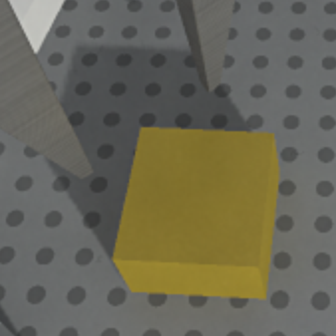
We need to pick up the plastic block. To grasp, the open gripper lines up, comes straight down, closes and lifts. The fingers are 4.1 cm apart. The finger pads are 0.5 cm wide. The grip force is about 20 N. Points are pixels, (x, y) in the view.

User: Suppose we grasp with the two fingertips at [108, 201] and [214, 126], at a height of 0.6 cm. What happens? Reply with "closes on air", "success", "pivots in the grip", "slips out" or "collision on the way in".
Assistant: slips out
